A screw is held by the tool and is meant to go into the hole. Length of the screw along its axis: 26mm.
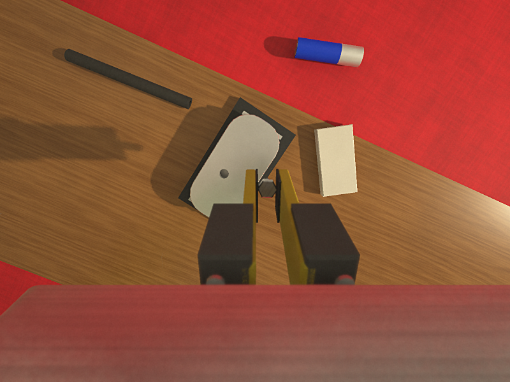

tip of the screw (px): (266, 182)
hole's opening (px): (223, 173)
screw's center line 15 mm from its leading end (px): (266, 186)
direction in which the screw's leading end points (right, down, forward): [0.01, -0.18, 0.98]
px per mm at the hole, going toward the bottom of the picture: 1.3

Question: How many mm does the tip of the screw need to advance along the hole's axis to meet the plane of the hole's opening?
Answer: Unclear from nearly end-on: roughly 23 to 45 mm. A side view would help.
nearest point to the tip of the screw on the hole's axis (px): (216, 181)
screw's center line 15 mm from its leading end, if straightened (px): (267, 186)
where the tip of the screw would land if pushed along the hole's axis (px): (264, 174)

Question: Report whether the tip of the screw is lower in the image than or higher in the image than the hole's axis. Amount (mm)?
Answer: 0.6 mm lower

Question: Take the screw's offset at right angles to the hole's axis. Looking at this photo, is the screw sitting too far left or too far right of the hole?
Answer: It's sitting too far right.

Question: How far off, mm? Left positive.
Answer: -30.9 mm
